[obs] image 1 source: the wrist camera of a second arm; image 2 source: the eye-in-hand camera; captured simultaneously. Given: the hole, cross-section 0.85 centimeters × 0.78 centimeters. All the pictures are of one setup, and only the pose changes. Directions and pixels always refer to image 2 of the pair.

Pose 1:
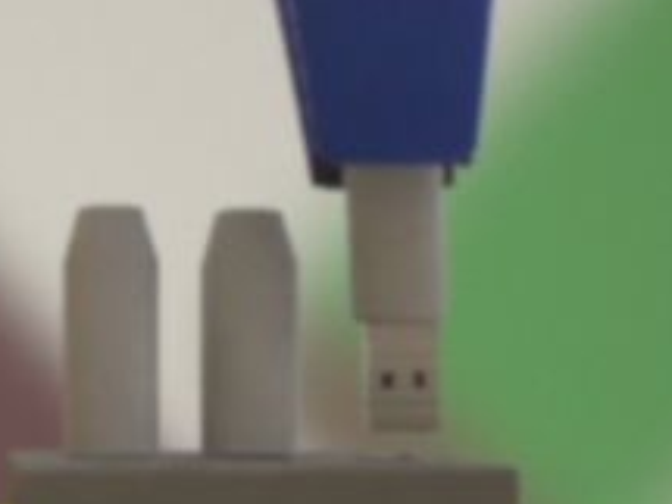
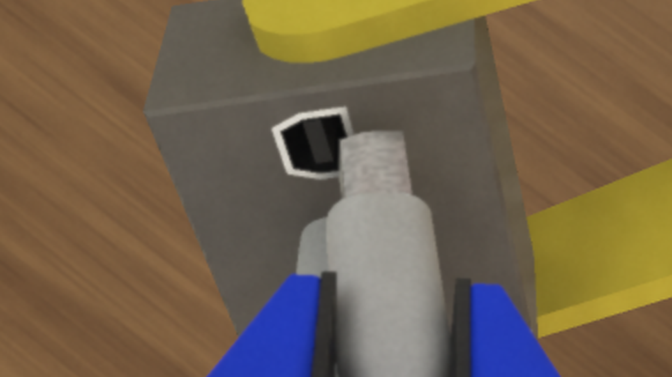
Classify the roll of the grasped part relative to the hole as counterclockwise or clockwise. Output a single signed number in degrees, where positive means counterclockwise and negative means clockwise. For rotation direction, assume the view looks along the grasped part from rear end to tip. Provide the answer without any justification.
-14
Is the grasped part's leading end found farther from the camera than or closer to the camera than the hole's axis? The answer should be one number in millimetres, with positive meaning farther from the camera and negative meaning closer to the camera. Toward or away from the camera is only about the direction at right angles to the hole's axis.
-2.1
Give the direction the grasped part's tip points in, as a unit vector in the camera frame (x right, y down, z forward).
[-0.15, -0.72, 0.68]

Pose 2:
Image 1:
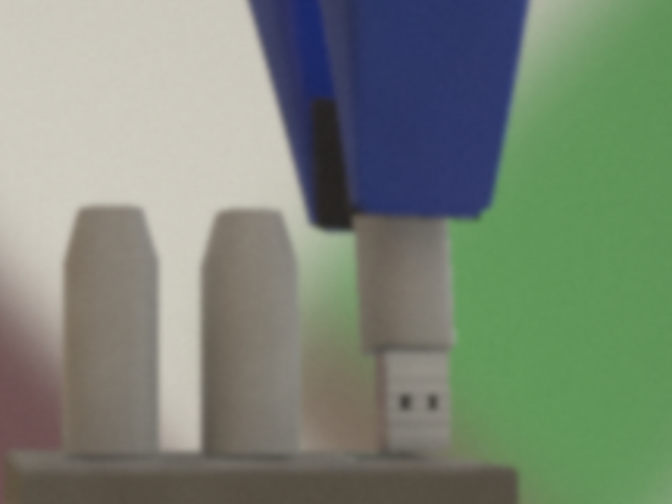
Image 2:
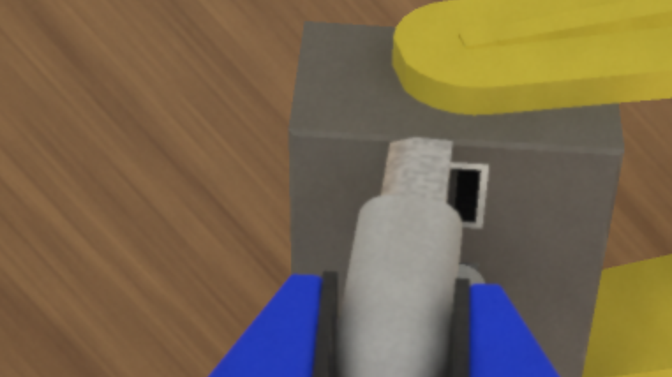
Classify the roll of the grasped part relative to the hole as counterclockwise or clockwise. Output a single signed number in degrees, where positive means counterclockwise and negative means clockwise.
0
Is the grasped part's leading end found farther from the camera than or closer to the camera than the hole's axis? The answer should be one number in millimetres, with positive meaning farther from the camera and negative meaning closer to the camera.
-5.1
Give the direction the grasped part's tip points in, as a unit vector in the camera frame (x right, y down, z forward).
[0.04, -0.69, 0.72]
